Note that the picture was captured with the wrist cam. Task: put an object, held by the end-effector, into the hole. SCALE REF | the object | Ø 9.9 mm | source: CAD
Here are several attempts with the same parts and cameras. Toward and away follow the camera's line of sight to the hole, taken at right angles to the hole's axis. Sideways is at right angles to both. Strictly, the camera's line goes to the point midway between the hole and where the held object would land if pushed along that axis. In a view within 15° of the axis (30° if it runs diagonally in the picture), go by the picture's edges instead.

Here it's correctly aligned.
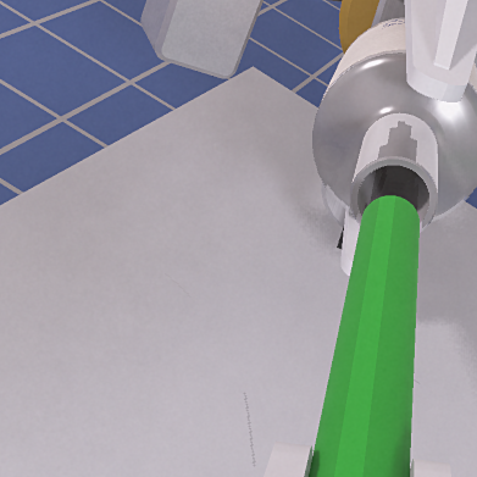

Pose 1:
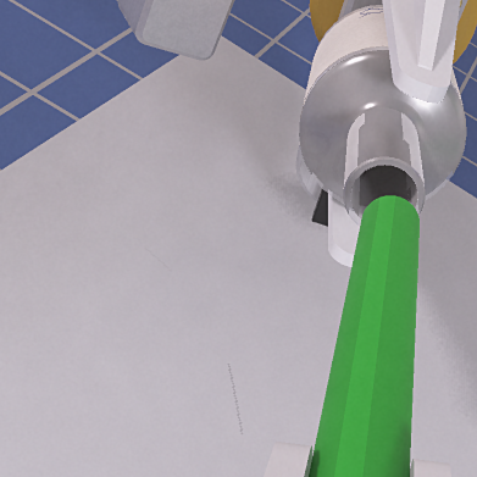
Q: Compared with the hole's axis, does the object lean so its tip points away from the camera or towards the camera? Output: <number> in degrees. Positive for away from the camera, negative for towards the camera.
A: +3.8
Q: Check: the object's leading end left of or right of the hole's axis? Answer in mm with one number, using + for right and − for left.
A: +1.0
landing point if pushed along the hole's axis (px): [388, 171]
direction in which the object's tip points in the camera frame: [0.09, -0.48, 0.87]

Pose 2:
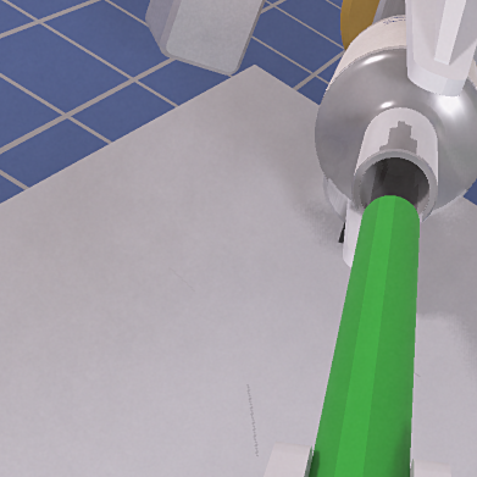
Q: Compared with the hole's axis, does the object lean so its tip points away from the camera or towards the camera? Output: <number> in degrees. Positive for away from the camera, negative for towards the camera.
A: 0.0
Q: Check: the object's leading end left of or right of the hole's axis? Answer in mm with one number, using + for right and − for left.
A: 0.0
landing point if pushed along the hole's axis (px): [394, 192]
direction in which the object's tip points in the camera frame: [0.09, -0.48, 0.87]

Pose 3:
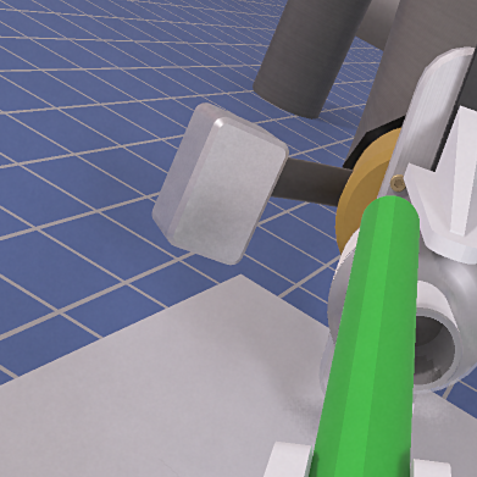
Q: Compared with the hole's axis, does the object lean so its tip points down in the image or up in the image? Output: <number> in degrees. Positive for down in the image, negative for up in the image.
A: -15.2
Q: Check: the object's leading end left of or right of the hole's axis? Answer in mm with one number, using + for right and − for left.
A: -5.7
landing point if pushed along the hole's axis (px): [390, 219]
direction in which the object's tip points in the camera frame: [0.09, -0.48, 0.87]

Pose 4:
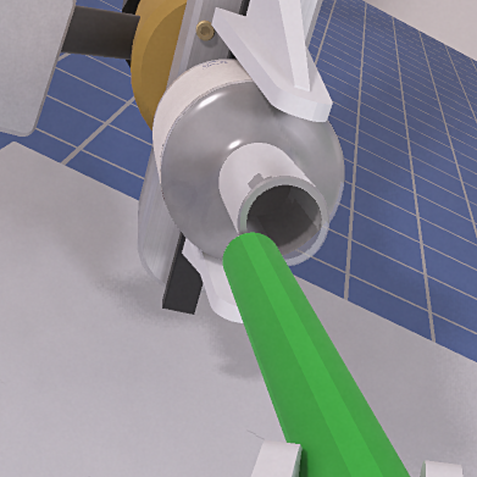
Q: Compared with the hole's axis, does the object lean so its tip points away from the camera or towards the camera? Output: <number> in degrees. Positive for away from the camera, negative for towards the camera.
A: -0.1
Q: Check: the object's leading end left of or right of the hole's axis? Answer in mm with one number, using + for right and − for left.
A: -8.0
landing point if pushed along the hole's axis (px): [250, 257]
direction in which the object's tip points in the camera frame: [-0.24, -0.38, 0.89]

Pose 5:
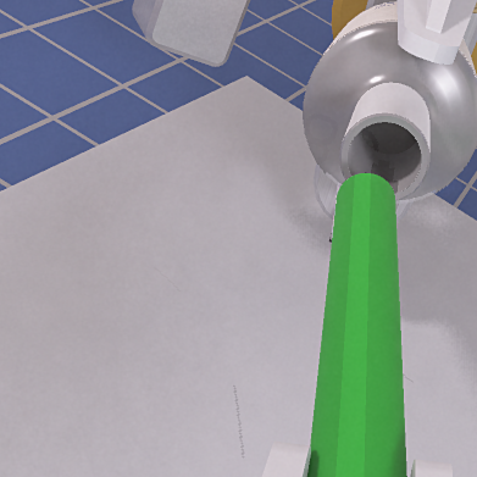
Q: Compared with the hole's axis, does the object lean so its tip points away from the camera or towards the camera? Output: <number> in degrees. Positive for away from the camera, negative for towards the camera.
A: -5.2
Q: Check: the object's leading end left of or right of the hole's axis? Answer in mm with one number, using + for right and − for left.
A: -1.7
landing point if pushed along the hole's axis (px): [370, 181]
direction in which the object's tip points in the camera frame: [0.03, -0.53, 0.85]

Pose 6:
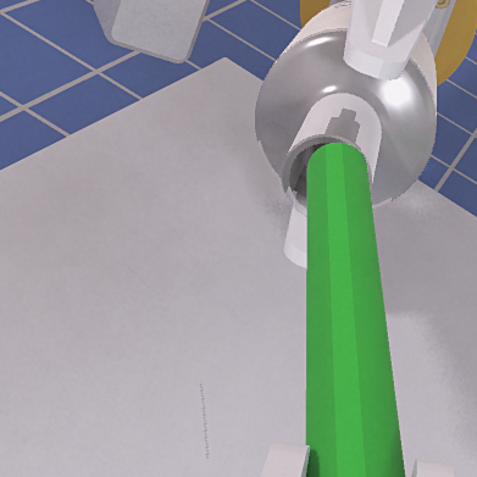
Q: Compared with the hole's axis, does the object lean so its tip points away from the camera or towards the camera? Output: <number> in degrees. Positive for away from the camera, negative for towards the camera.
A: -5.3
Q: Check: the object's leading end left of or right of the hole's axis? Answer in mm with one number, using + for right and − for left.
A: +1.3
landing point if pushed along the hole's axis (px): [342, 155]
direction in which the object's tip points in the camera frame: [-0.03, -0.59, 0.80]
